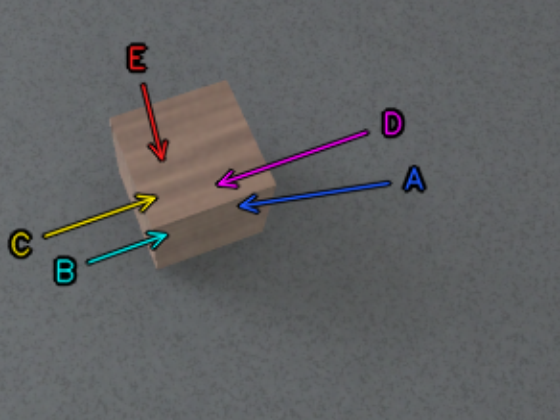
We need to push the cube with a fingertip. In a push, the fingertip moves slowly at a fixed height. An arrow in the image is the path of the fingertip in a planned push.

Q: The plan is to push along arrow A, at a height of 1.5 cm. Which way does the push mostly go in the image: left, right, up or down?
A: left

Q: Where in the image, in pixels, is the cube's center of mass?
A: (190, 178)

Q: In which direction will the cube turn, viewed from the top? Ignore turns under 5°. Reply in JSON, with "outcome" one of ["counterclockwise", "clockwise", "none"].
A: {"outcome": "clockwise"}
